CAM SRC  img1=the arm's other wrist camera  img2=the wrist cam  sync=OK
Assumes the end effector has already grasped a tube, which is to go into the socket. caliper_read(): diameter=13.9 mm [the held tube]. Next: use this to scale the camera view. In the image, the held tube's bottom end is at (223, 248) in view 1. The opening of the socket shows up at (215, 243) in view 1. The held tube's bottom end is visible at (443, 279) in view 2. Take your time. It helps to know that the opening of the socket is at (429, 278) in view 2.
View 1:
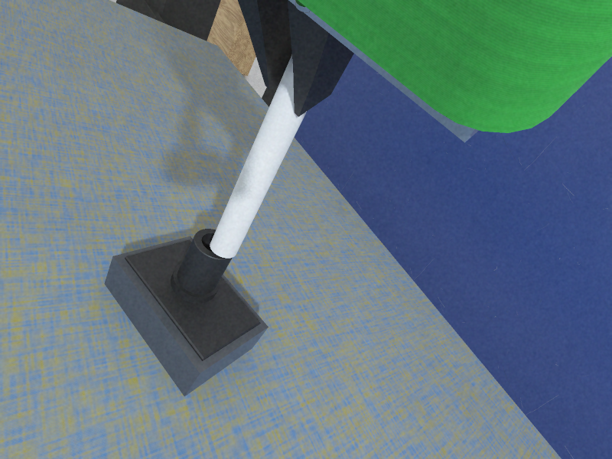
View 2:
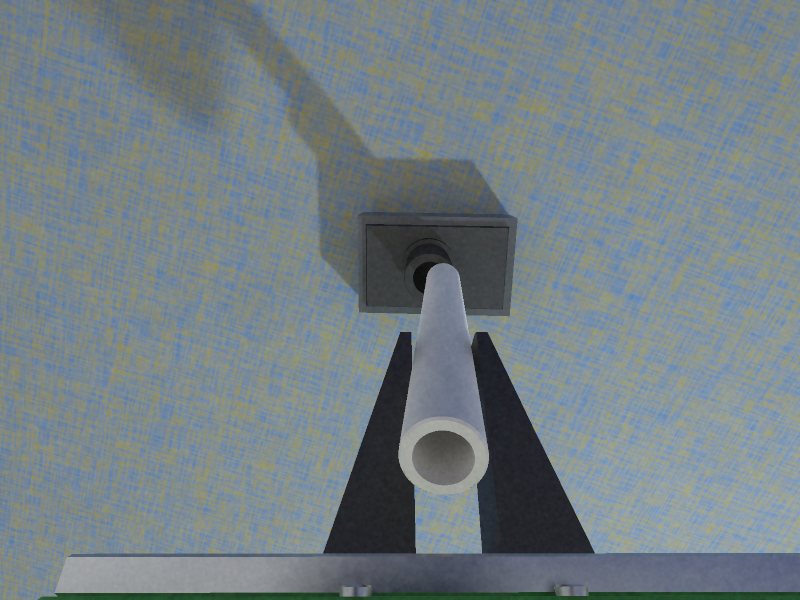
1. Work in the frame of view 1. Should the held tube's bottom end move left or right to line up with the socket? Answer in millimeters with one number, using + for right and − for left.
-4.7

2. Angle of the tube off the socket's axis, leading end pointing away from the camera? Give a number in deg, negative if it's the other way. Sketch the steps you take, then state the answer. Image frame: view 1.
Leading end at (223, 248)
50 mm back along its center line: (262, 164)
If it were straight, that would be at (266, 168)
The difference has a component of 1.4 px farther from the camera
At about 0.98 px/mm, that's 1.4 / 0.98 = 1.4 mm
Its rear end leans asin(1.4 / 50) = 2° that way, so its leading end points closer to the camera
Answer: -2

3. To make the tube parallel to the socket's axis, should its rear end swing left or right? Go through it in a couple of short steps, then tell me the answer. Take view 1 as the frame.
Leading end at (223, 248)
50 mm back along its center line: (262, 164)
If it were straight, that would be at (266, 168)
The difference has a component of 5.4 px left
At about 2.37 px/mm, that's 5.4 / 2.37 = 2.3 mm
Its rear end leans asin(2.3 / 50) = 3° that way, so its leading end points right
Answer: Right

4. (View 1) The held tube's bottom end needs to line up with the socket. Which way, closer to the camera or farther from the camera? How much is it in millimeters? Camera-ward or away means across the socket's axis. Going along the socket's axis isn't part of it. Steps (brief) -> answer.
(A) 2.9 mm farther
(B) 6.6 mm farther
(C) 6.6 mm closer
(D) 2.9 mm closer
View 1: leading end at (223, 248), socket at (215, 243)
View 2: leading end at (443, 279), socket at (429, 278)
Let g be the gap along the axis, d the offset away from view 1's camera, and s the offset to the right in view 1
s ≈ 4.7 mm
In view 1 it looks -0.6 mm out along the axis: 0.77 g + 0.64 d - 0.01 s = -0.6
In view 2 it looks 1.1 mm out along the axis: 0.22 g - 0.89 d - 0.4 s = 1.1
Solving: g = 1.7 mm, d = -2.9 mm
Answer: A
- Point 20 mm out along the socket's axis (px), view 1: (230, 214)
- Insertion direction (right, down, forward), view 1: [-0.49, 0.71, 0.50]
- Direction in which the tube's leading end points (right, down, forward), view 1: [-0.45, 0.75, 0.49]
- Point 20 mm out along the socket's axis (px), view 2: (431, 289)
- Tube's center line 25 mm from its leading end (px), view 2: (443, 294)
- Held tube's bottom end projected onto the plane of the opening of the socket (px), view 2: (442, 278)
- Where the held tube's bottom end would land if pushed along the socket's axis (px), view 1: (222, 250)

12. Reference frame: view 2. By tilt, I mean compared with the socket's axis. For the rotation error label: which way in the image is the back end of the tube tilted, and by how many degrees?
Left, 3°
